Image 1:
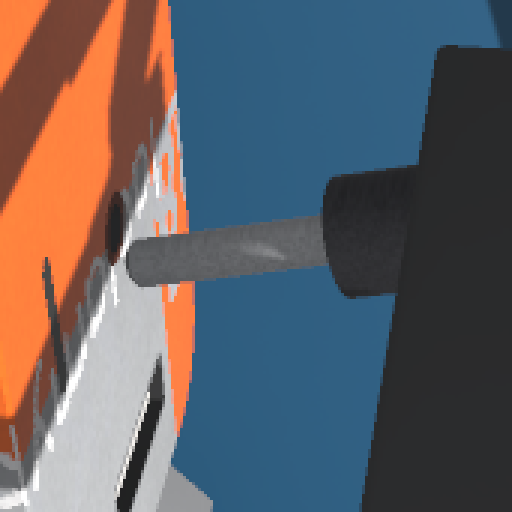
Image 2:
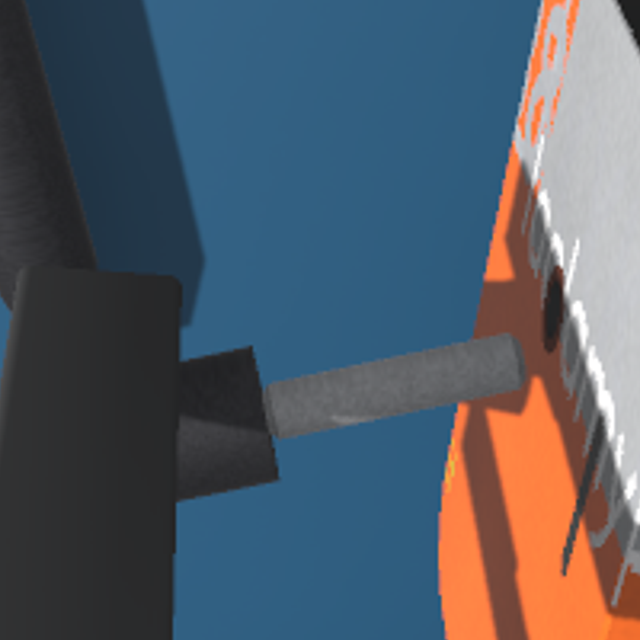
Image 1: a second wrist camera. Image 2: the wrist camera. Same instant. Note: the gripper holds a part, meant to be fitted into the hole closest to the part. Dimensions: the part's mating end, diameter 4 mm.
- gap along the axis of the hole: 2.9 mm

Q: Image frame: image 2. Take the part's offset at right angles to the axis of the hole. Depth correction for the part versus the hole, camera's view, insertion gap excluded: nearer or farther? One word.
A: farther

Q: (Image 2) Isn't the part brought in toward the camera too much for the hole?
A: Yes
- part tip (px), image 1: (132, 264)
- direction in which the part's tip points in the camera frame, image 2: [0.97, -0.20, -0.12]

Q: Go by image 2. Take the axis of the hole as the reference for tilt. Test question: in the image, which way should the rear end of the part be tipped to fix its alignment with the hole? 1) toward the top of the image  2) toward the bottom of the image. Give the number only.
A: 1
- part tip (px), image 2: (522, 359)
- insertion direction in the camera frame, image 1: [-1.00, -0.07, 0.00]
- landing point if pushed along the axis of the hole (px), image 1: (97, 261)
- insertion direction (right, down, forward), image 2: [1.00, 0.07, 0.00]

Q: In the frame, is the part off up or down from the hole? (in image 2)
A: down
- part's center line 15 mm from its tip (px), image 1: (308, 241)

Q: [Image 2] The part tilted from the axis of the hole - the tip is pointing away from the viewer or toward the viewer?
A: toward

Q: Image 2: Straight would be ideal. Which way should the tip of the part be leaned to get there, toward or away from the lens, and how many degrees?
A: Away from the lens, 5°
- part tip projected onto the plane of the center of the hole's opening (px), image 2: (563, 362)
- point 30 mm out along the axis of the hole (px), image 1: (475, 253)
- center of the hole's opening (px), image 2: (553, 309)
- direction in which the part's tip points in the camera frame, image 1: [-0.97, 0.11, 0.23]
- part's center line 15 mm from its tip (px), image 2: (307, 404)
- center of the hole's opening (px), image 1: (114, 228)
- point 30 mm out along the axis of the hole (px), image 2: (133, 280)

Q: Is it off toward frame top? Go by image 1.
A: No

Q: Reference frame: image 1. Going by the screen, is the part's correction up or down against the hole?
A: The correction is up on the screen.
